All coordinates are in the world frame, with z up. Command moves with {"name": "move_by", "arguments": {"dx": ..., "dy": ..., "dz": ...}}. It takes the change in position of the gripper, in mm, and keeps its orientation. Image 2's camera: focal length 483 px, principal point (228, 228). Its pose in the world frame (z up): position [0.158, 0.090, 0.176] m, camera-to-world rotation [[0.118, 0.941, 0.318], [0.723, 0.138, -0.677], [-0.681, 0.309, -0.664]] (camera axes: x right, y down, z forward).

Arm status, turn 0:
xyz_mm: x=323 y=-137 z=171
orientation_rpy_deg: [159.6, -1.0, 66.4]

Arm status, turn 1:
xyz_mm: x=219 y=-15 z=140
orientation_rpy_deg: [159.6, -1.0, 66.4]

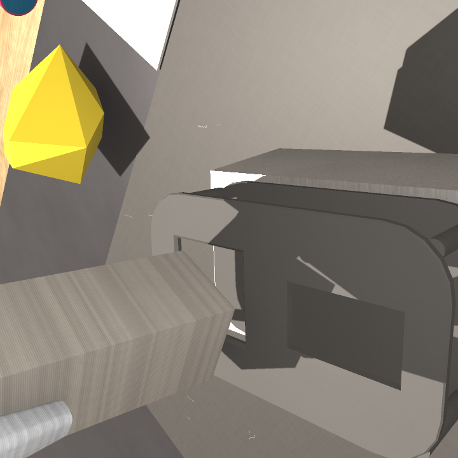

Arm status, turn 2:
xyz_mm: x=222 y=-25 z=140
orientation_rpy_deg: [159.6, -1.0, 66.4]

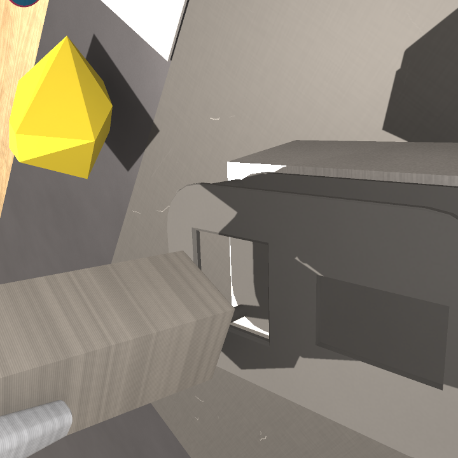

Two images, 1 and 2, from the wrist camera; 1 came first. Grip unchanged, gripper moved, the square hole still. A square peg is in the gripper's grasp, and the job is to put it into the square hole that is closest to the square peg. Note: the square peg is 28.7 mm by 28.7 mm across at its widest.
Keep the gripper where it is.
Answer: {"name": "move_by", "arguments": {"dx": 0, "dy": 0, "dz": 0}}
